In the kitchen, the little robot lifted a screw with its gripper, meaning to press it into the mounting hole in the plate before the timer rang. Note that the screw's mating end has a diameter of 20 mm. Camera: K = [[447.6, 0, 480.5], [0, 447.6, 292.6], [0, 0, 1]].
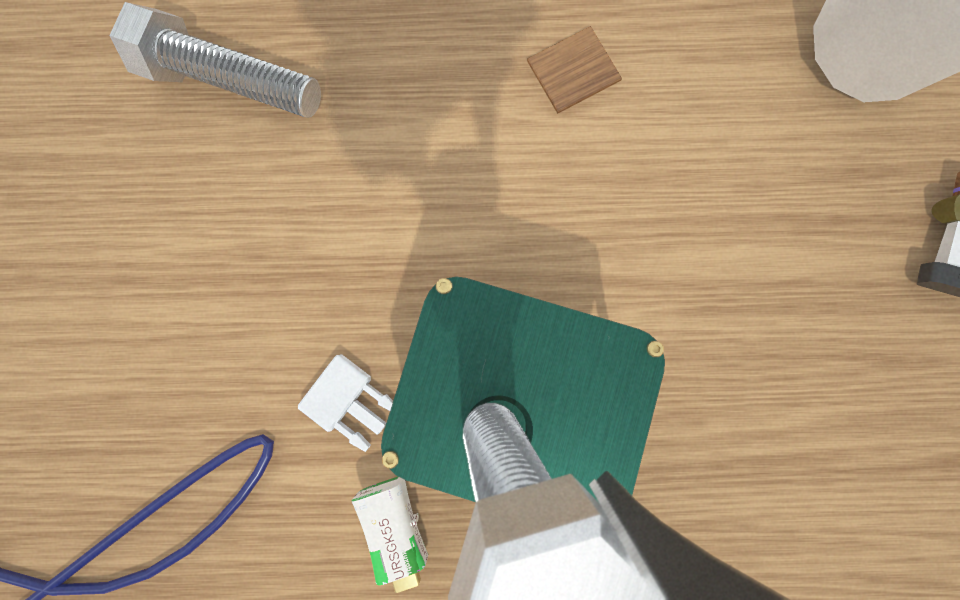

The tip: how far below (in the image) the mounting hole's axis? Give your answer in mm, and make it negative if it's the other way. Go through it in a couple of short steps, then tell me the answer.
Tip at (490, 429), mounting hole at (498, 430)
Gap along the axis ≈ 1.6 mm
Pushed straight in, it lands at (490, 428)
Its miss has a component of 1.9 px toward the top of the picture
Scale that way ≈ 2.83 px/mm
Offset = 1.9 / 2.83 = 0.7 mm
Answer: -0.7

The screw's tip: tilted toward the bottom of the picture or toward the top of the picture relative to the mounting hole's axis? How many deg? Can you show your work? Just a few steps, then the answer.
Tip at (490, 429)
50 mm back along its center line: (515, 494)
If it were straight, that would be at (492, 471)
The difference has a component of 24.4 px toward the bottom of the picture
At about 4.18 px/mm, that's 24.4 / 4.18 = 5.8 mm
Its back end leans asin(5.8 / 50) = 7° that way, so its tip points toward the top of the picture
Answer: 7° up

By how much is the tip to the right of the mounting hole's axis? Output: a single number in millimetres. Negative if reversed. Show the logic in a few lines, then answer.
Tip at (490, 429), mounting hole at (498, 430)
Gap along the axis ≈ 1.6 mm
Pushed straight in, it lands at (490, 428)
Its miss has a component of 8.6 px left
Scale that way ≈ 2.76 px/mm
Offset = 8.6 / 2.76 = 3.1 mm
Answer: -3.1

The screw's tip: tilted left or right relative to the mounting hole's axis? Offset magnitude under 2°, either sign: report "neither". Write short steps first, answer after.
Tip at (490, 429)
50 mm back along its center line: (515, 494)
If it were straight, that would be at (492, 471)
The difference has a component of 22.9 px right
At about 4.04 px/mm, that's 22.9 / 4.04 = 5.7 mm
Its back end leans asin(5.7 / 50) = 7° that way, so its tip points left
Answer: Left
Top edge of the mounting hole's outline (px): (498, 401)
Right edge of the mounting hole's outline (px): (527, 430)
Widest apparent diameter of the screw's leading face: 51 px
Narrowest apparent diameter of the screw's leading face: 49 px
